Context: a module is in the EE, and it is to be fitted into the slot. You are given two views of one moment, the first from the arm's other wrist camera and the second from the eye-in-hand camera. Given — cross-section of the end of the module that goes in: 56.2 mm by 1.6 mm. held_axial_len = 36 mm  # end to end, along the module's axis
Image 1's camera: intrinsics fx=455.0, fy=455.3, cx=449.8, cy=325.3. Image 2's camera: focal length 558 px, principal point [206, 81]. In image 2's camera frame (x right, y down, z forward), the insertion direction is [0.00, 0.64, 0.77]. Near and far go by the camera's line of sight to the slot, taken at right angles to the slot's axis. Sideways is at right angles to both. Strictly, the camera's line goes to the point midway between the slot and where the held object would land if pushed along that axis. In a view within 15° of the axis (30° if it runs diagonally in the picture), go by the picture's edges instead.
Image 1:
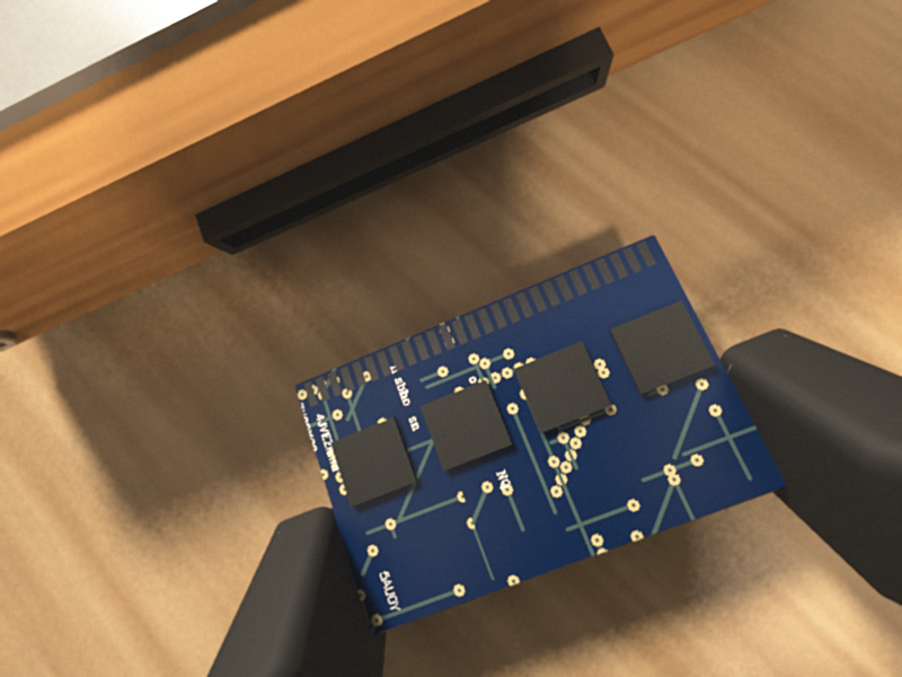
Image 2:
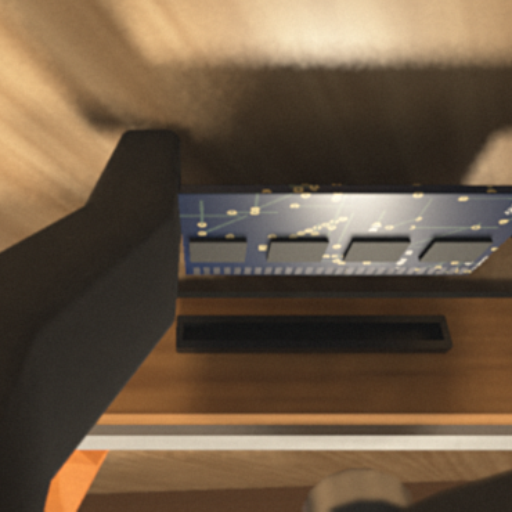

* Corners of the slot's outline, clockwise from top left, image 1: [218, 240], [601, 65], [596, 84], [235, 248]
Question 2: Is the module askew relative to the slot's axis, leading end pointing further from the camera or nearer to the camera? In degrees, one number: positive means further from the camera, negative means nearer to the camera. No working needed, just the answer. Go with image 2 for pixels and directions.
+2
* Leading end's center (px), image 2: [326, 270]
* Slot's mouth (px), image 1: [405, 163]
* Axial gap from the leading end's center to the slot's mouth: 22.8 mm
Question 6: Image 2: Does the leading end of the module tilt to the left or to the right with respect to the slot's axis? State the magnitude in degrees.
Left, 1°
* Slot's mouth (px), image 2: [312, 331]
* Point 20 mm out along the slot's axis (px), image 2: [327, 301]
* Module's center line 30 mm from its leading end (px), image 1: [552, 518]
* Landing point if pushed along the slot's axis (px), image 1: [413, 178]
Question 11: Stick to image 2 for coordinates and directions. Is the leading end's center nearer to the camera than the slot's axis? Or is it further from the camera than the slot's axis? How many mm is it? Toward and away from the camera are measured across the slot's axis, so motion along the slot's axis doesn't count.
Further, 4.3 mm
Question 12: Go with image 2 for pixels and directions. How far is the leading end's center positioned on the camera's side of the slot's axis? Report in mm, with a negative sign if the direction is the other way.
-4.3
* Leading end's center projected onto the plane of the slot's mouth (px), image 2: [310, 308]
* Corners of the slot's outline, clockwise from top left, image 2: [183, 322], [440, 322], [444, 340], [182, 340]
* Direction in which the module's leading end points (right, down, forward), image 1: [-0.36, -0.91, 0.21]
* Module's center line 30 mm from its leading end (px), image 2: [358, 205]
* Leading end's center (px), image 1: [468, 313]
